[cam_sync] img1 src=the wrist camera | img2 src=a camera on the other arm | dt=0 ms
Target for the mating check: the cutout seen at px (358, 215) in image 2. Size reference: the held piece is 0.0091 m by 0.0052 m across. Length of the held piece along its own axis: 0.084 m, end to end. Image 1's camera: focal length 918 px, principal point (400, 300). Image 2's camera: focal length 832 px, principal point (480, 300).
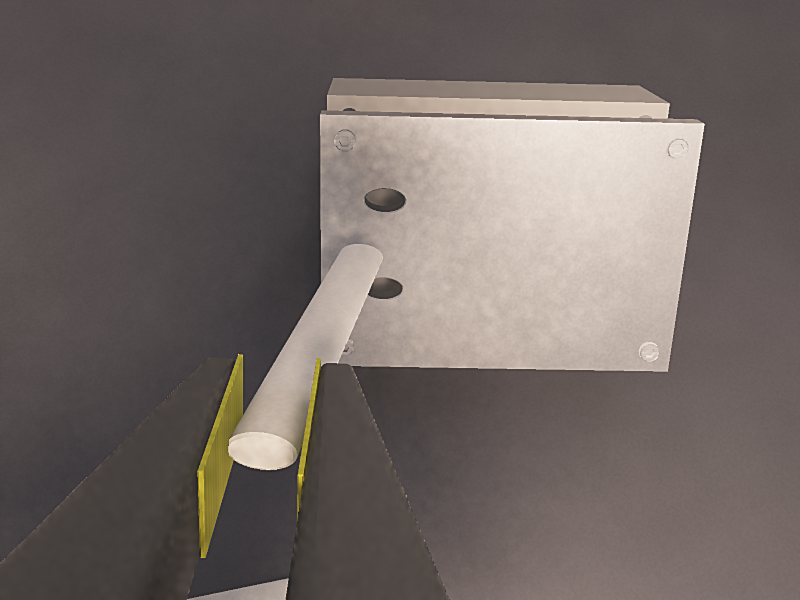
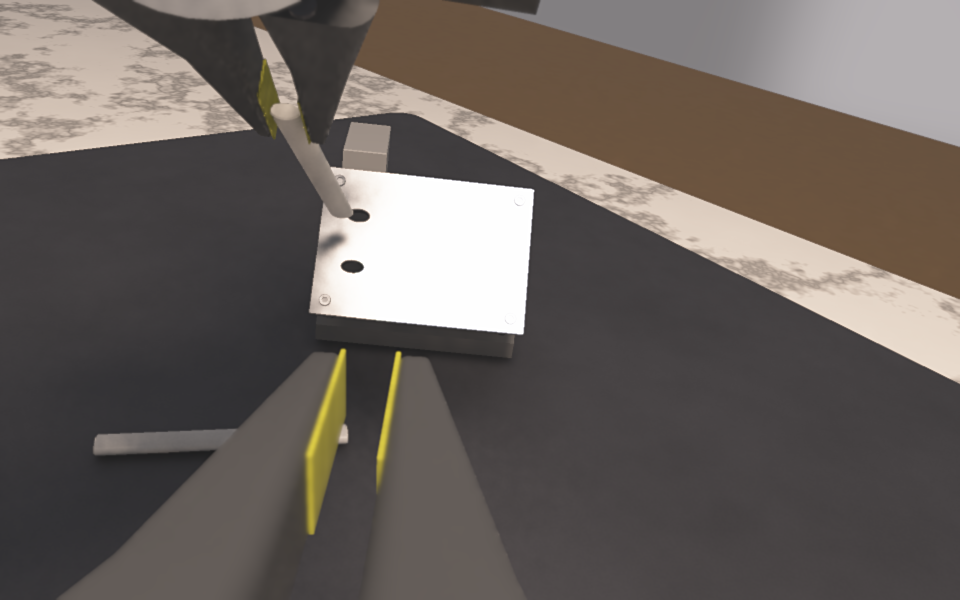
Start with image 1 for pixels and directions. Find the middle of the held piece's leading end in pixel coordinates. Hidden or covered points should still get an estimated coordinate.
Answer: (361, 255)
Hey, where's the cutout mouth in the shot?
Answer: (384, 200)
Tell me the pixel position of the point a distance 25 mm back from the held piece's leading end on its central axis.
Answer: (341, 294)
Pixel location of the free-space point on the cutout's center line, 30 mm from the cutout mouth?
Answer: (385, 241)
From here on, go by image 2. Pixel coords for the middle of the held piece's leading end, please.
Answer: (341, 212)
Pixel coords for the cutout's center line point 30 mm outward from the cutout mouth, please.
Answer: (354, 191)
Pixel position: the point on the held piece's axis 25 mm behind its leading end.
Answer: (328, 187)
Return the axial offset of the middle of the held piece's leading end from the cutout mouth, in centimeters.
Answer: 2.14
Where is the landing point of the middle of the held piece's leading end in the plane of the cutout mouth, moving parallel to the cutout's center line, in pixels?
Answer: (345, 228)
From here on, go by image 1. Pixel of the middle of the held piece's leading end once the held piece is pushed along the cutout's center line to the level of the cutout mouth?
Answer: (363, 225)
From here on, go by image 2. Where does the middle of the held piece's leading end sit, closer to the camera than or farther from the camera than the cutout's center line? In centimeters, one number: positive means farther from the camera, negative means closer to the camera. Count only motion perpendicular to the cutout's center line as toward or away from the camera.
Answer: -0.43
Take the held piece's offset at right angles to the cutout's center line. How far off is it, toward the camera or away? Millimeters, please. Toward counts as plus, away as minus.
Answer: +4.3 mm
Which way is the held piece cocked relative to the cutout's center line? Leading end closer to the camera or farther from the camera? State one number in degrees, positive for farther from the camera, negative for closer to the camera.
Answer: -3.7
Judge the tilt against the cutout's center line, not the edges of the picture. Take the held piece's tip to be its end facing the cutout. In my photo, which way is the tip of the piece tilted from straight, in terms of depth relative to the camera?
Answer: Toward the camera
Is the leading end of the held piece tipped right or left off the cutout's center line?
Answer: right
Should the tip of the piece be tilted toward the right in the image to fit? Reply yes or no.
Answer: no
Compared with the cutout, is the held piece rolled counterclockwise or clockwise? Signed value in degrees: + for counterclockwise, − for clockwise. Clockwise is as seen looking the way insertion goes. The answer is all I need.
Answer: -1.8
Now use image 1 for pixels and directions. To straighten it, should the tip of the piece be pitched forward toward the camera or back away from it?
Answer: The tip should be pitched forward toward the camera.
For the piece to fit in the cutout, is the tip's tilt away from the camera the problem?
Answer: Yes
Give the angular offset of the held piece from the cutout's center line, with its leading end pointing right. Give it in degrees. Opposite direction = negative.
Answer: +7.3
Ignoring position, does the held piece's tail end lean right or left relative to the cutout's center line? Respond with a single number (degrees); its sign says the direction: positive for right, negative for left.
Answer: -7.3
